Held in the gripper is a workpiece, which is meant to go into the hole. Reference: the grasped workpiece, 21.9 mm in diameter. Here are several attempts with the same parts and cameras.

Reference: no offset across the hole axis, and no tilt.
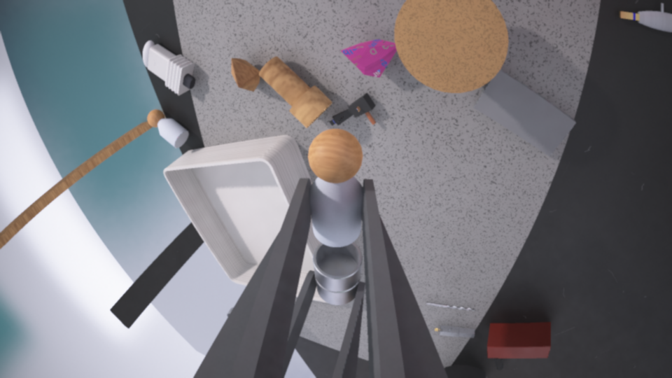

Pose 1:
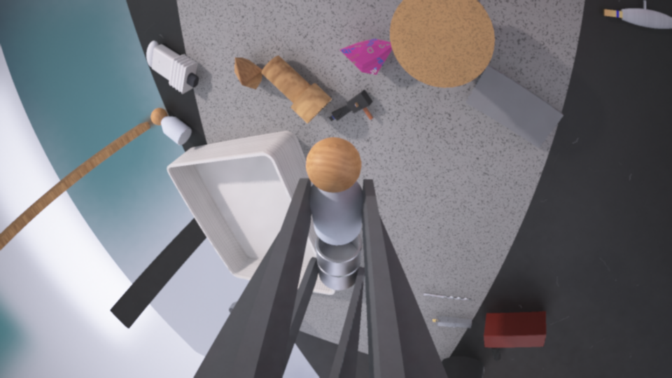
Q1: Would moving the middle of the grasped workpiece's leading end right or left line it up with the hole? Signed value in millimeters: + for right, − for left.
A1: 0.3
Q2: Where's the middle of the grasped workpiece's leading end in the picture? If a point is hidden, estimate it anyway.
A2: (337, 224)
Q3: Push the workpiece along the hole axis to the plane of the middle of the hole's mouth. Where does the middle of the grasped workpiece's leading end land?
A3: (338, 257)

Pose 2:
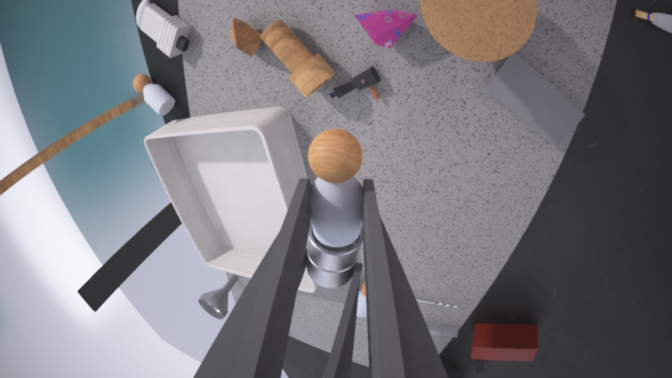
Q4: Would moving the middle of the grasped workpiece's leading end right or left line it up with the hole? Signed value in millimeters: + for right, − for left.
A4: -0.2
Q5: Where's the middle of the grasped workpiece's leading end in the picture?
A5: (336, 227)
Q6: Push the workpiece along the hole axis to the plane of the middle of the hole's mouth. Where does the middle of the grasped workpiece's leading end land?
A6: (336, 231)

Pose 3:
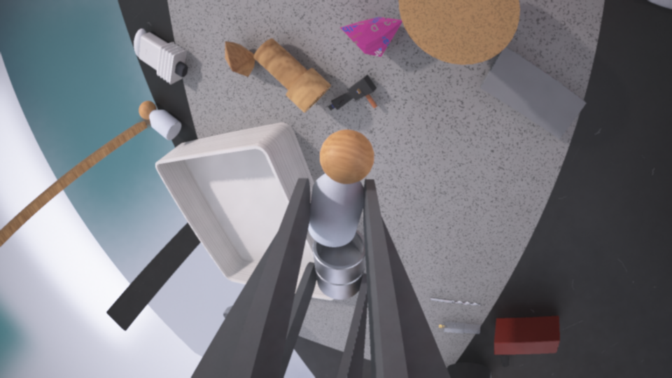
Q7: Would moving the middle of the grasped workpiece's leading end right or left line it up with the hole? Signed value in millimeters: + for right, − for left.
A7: 3.4
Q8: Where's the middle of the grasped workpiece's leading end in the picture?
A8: (331, 227)
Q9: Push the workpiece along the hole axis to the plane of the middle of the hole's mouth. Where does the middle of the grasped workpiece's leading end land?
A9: (332, 240)

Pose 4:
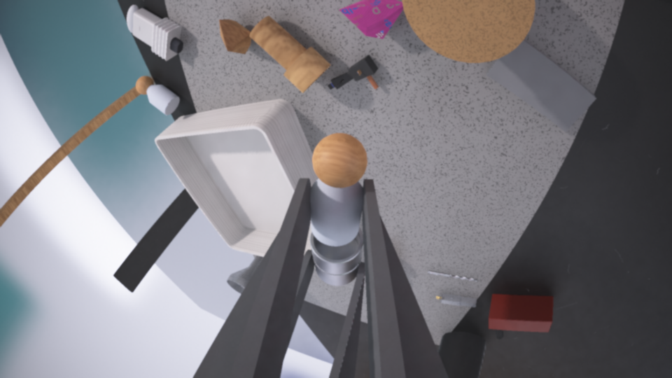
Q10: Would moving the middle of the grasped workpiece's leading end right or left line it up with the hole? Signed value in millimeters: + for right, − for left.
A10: 0.5
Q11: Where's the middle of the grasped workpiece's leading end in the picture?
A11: (335, 226)
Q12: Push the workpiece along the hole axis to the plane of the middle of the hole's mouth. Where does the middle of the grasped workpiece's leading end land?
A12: (335, 235)

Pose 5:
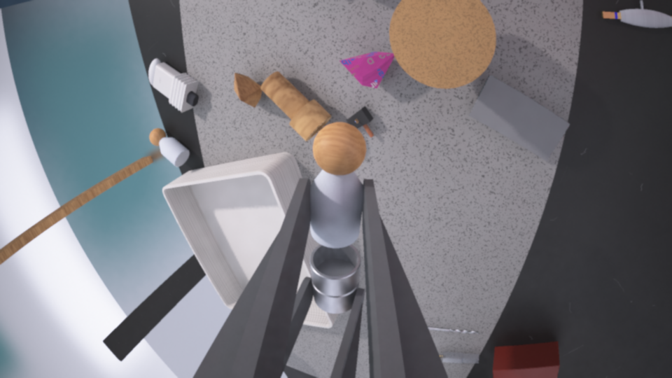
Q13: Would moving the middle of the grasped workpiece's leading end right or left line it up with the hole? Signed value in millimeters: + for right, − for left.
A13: -0.1
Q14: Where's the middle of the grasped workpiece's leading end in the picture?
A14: (335, 230)
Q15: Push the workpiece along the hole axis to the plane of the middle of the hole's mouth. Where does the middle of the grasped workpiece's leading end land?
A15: (335, 261)

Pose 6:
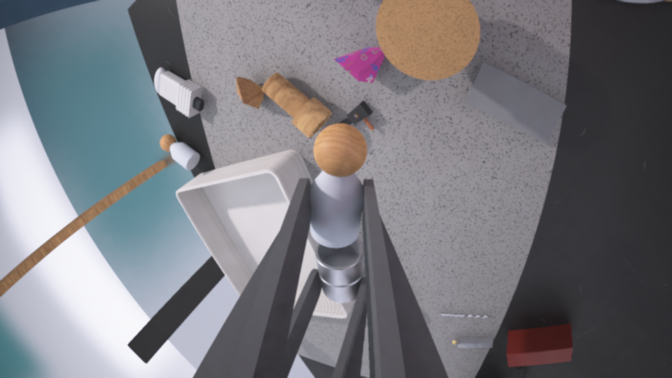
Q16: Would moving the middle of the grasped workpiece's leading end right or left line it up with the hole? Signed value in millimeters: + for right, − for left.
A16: 0.9
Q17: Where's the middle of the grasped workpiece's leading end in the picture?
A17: (334, 230)
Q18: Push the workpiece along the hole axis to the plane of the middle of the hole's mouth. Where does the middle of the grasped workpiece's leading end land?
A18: (339, 263)

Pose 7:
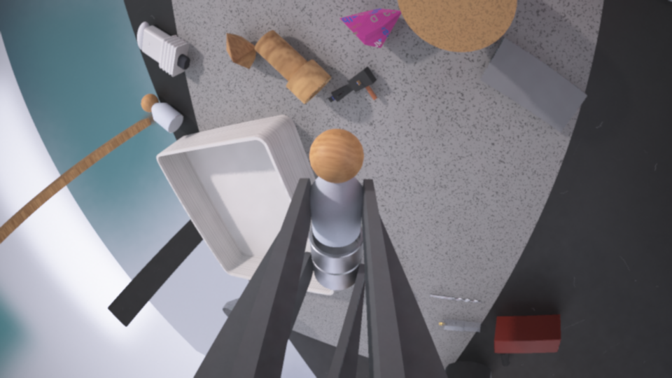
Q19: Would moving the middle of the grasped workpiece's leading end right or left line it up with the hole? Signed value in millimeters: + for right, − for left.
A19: -0.1
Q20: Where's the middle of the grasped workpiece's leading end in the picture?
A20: (336, 227)
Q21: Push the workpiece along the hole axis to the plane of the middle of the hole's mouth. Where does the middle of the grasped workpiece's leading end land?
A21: (336, 234)
